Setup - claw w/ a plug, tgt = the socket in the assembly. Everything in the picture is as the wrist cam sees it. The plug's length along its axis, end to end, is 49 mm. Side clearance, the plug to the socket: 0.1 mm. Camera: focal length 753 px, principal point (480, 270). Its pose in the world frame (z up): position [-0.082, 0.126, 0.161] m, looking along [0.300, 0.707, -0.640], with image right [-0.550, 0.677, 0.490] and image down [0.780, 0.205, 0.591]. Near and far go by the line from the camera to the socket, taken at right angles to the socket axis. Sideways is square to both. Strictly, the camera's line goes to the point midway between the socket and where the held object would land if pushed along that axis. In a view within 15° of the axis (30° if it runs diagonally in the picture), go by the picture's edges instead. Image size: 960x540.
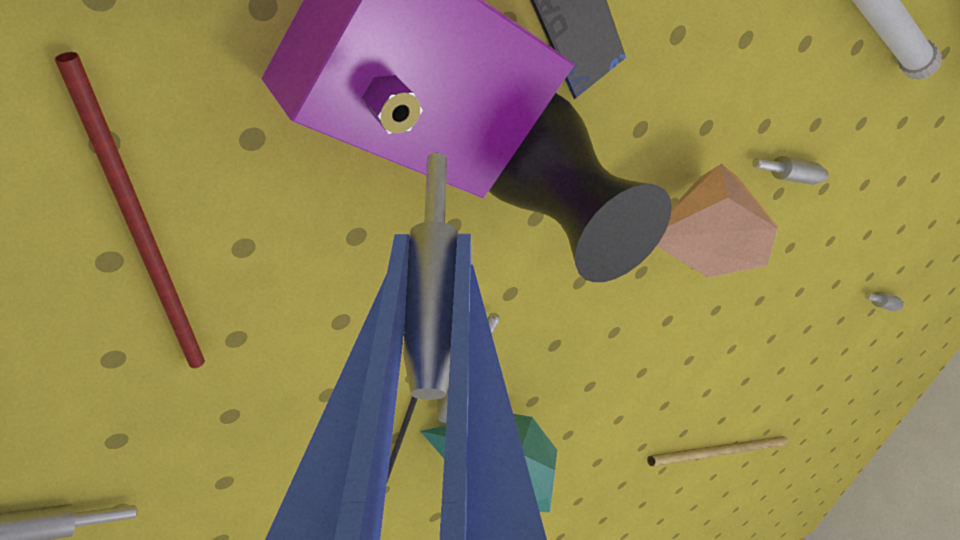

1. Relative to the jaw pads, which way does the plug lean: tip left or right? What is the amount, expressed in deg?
0°
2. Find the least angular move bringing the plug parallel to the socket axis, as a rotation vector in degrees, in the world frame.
[-9, -34, 0]
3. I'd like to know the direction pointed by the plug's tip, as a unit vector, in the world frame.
[-0.55, 0.15, -0.82]
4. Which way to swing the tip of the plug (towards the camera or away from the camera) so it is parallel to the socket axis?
away
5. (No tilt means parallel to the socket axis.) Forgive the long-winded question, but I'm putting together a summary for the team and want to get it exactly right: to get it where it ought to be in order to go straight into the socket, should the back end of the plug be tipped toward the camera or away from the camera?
Toward
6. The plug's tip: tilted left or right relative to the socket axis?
right
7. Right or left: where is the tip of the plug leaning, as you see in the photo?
right
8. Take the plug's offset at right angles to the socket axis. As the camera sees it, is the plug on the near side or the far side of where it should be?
the far side
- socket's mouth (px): (400, 113)
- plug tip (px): (437, 156)
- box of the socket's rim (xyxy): [391, 104, 409, 122]
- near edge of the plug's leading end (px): (433, 152)
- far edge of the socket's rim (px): (406, 119)
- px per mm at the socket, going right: 4.7
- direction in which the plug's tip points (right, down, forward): [0.00, -0.88, 0.47]
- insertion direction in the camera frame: [-0.49, -0.59, 0.64]
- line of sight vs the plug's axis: 54°
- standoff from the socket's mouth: 16.7 mm
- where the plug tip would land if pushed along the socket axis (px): (401, 117)
